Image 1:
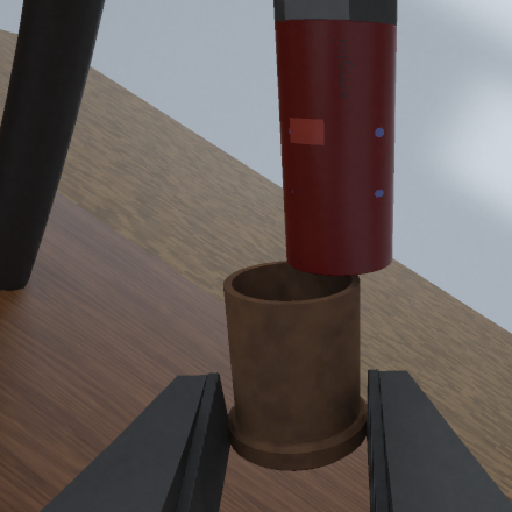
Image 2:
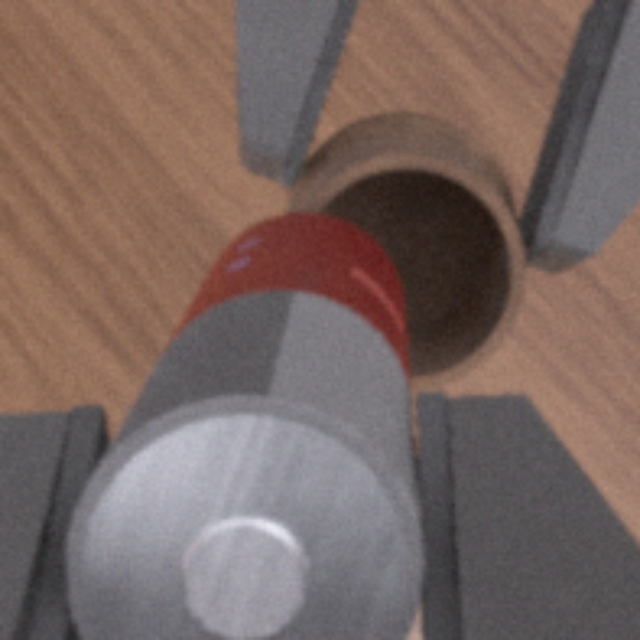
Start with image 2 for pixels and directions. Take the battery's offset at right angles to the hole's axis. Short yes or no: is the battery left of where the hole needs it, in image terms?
Yes
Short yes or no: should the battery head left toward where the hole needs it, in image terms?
No
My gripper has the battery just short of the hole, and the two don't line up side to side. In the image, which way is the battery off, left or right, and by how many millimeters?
Left, 9.3 mm
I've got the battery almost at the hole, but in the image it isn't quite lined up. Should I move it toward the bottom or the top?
top
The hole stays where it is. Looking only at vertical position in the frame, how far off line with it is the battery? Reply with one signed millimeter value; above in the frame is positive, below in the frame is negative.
-3.0 mm
